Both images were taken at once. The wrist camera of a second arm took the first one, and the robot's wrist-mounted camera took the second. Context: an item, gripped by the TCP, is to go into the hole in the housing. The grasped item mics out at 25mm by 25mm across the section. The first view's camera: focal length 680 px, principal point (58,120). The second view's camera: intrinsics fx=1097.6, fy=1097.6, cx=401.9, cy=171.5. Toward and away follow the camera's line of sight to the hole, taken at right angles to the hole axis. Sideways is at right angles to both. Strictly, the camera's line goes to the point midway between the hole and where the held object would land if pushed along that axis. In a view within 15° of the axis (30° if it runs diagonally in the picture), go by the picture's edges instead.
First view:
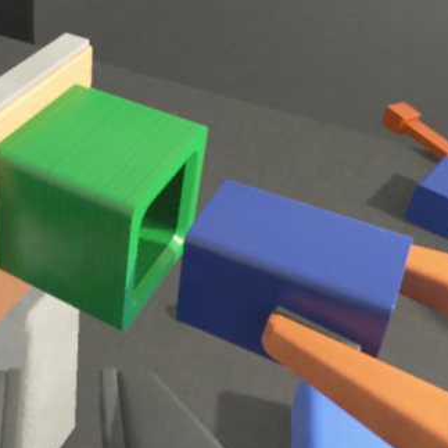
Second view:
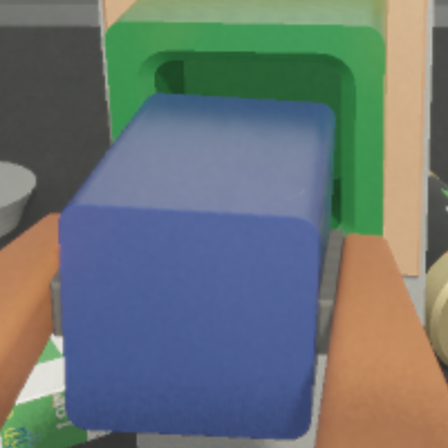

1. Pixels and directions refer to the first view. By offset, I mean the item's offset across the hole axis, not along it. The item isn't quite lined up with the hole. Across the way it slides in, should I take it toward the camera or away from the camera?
toward
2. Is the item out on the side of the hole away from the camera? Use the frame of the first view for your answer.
Yes
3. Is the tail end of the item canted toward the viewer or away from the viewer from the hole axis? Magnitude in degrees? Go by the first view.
1.1° toward
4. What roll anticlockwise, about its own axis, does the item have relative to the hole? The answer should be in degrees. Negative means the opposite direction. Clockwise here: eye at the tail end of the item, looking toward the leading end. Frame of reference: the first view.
-2.9
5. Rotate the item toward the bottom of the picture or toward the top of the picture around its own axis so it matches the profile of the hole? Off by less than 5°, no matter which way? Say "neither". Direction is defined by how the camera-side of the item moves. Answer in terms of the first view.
neither
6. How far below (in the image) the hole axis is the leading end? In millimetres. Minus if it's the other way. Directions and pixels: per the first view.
+1.1
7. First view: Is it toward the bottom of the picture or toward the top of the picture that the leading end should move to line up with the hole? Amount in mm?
1.1 mm up
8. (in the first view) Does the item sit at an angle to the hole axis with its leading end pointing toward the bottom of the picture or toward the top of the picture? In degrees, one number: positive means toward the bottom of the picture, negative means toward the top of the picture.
+2.6
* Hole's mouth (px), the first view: (165,228)
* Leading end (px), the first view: (201,248)
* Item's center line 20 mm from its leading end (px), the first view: (291,281)
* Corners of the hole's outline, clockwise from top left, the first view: (195,155), (183,237), (135,302), (144,216)
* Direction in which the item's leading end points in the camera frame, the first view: [-0.84, -0.26, 0.47]
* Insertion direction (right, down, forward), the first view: [-0.83, -0.31, 0.46]
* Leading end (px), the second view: (237,188)
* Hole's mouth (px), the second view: (248,154)
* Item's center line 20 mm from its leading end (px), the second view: (216,249)
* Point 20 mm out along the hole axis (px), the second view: (227,214)
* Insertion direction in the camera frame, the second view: [0.00, -0.38, 0.93]
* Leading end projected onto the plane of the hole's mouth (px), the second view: (247,162)
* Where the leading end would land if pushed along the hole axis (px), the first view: (164,232)
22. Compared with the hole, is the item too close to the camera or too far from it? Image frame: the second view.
Too far
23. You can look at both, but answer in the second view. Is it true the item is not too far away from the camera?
No
